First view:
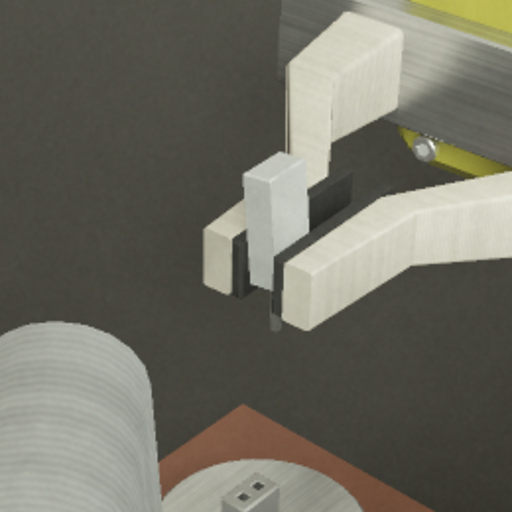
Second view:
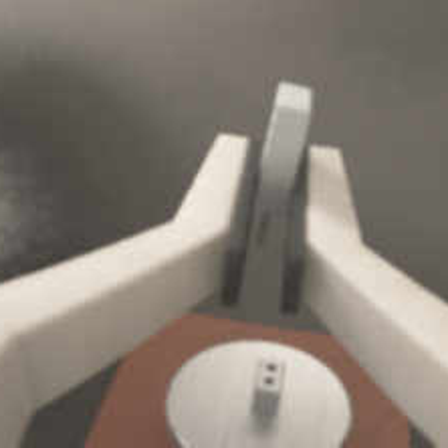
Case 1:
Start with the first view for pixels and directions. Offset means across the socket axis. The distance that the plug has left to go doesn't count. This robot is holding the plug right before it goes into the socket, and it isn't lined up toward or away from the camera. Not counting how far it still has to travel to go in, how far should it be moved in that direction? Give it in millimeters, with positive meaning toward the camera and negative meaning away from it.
-2 mm
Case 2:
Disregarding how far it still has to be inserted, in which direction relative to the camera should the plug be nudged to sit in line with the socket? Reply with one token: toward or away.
away
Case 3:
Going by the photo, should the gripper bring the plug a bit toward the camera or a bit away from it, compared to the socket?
A bit away from the camera, 2 mm.
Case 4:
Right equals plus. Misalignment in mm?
4 mm
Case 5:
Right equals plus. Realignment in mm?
-4 mm
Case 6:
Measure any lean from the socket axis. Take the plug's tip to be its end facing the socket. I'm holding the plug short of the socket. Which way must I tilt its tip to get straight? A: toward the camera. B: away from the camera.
B
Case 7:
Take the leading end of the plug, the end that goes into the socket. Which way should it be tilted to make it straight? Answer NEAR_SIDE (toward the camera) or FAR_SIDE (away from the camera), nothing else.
FAR_SIDE
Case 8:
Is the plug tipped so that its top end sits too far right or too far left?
left
